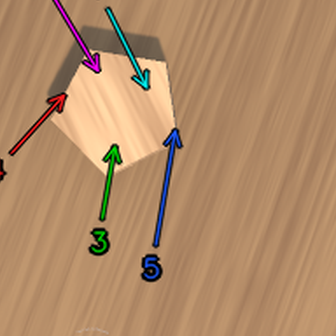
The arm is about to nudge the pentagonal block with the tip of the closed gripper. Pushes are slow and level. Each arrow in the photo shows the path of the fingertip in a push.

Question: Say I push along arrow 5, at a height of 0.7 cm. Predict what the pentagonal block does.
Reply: It slides, and turns counterclockwise by about 25° (seen from above).
